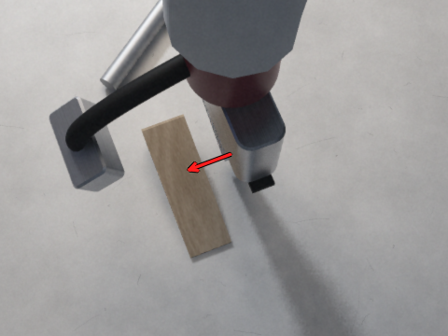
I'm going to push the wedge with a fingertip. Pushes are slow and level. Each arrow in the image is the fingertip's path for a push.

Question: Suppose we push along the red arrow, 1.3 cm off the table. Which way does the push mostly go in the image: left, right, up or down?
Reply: left

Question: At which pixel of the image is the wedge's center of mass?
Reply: (181, 172)

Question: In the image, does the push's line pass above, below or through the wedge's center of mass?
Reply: Through it

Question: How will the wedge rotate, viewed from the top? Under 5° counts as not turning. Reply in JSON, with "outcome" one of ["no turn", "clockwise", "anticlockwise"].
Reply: {"outcome": "no turn"}
